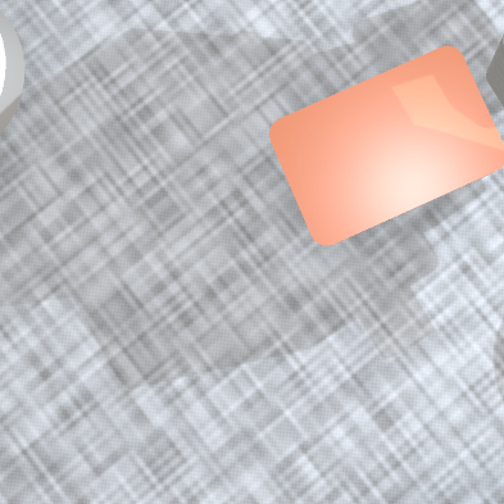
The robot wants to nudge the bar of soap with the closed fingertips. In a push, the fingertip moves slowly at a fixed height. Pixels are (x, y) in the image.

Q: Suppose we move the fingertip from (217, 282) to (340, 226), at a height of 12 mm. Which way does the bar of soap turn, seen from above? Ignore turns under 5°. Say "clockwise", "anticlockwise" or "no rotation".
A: anticlockwise

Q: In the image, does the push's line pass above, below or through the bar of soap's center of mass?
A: Below it

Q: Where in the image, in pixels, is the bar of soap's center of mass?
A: (389, 147)

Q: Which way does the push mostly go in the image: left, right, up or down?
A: right
